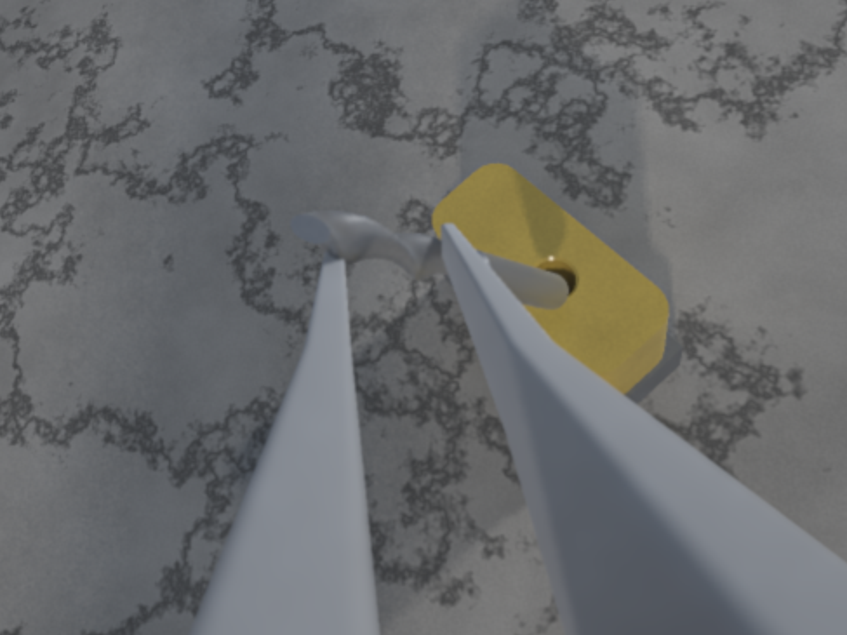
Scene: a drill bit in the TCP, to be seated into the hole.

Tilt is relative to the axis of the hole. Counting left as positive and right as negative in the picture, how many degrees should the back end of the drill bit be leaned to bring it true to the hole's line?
-21°
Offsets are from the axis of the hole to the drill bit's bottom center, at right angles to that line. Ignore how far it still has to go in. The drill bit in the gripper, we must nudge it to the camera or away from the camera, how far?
Away from the camera, 7.4 mm.
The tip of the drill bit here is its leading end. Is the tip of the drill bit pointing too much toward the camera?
No
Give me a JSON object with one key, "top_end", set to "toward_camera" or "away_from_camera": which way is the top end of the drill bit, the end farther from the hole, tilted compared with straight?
{"top_end": "toward_camera"}
